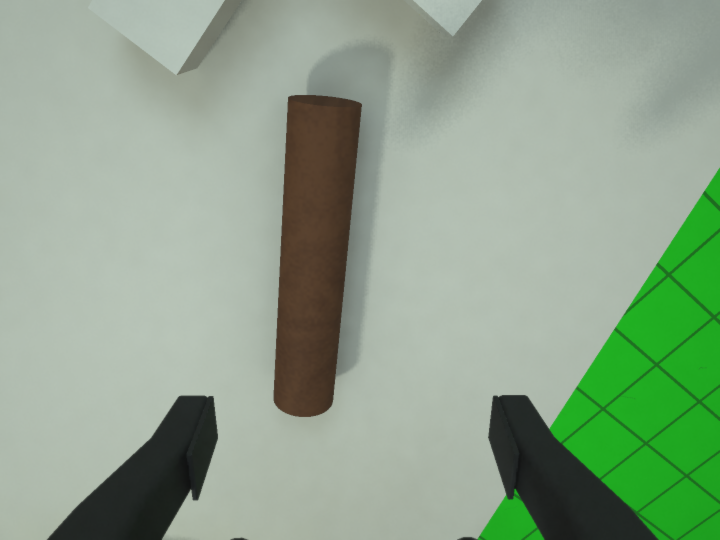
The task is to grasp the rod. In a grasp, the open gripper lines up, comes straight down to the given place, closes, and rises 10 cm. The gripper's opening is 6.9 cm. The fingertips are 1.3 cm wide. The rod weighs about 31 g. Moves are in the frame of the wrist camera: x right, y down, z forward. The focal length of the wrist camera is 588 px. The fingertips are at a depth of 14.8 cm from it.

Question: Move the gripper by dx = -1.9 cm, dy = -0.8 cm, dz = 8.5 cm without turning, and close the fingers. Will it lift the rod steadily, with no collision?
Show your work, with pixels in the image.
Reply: Open fingertips: [221, 342] and [395, 342]
Their height above the table: 0.6 cm
Way in: clear.
The fingers overlap it by 1.8 cm from their tips.
Width at the pads: 2.4 cm
Once gripped, the pads press on it about 5° from head-on.
Weight: about 31 g
Center of mass: [313, 265], 3.6 cm horizontally from the middle of where it's gripped
The pads can hold that.
Answer: Yes
